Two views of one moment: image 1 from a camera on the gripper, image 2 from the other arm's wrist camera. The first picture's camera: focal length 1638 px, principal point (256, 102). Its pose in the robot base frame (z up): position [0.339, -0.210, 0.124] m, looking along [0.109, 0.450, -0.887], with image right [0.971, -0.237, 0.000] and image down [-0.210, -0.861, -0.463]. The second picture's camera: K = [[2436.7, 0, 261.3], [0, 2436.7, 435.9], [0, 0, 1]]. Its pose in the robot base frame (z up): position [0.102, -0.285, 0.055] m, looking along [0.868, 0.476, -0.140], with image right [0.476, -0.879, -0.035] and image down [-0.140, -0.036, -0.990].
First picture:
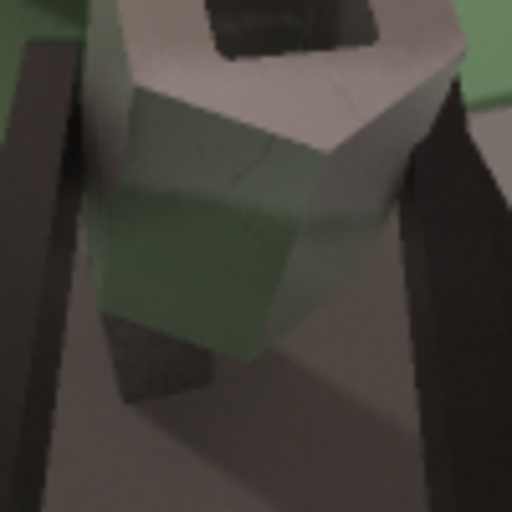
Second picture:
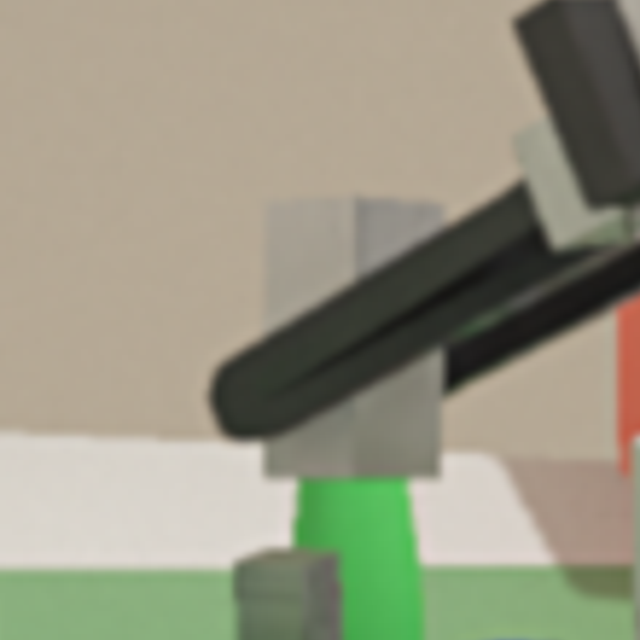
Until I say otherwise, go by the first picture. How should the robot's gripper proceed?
Swing the held hex adapter's top 8.9° left and 2.9° toward the camera, pivoting on its bottom. Shift the held hex adapter 6.0 mm left and 4.8 mm away from the camera. Then slide it straight on.

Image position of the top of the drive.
(138, 216)

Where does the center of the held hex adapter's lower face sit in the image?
(216, 222)

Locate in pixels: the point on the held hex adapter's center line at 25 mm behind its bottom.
(267, 40)

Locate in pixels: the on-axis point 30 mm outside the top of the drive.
(108, 30)

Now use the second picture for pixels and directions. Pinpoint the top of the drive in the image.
(287, 555)

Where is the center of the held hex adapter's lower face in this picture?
(349, 479)

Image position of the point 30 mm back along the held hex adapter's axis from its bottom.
(352, 217)

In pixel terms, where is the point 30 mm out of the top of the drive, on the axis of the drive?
(278, 292)

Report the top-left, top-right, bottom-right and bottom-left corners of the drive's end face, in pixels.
(230, 560), (270, 545), (343, 550), (304, 566)

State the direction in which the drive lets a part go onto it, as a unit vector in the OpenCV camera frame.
[0.03, 0.99, 0.14]

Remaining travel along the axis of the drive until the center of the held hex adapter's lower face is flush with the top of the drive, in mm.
8.2 mm

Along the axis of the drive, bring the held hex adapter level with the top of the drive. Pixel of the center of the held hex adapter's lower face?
(351, 550)

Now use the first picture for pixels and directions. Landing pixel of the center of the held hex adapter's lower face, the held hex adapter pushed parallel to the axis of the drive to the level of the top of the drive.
(218, 263)
